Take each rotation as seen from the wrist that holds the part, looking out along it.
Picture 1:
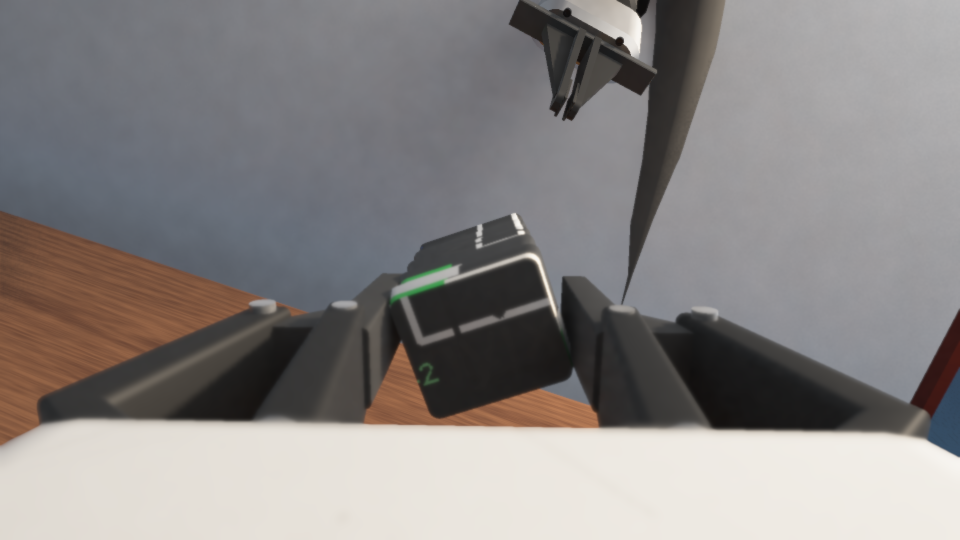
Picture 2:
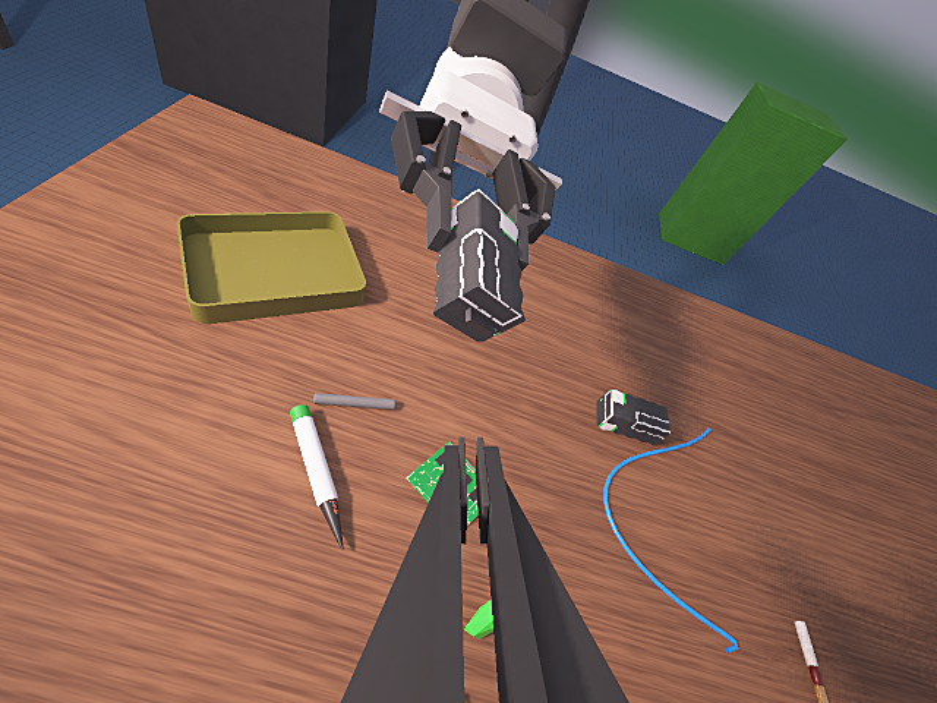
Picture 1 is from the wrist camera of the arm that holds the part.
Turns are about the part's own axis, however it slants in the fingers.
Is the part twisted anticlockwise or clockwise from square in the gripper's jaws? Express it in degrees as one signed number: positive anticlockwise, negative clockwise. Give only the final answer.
+19.4
